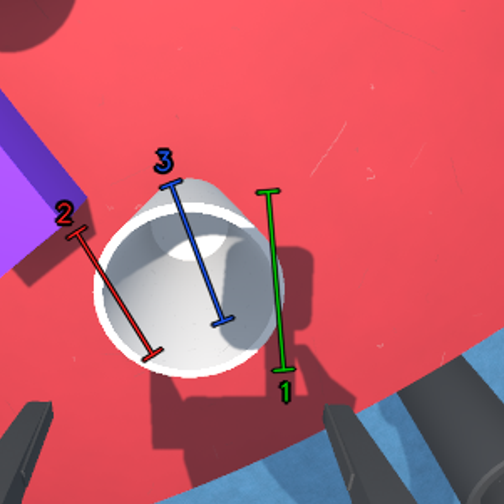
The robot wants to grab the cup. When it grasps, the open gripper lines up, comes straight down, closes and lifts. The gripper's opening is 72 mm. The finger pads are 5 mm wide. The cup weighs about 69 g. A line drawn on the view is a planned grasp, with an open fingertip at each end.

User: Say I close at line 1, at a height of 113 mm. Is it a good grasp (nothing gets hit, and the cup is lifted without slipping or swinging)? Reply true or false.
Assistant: false
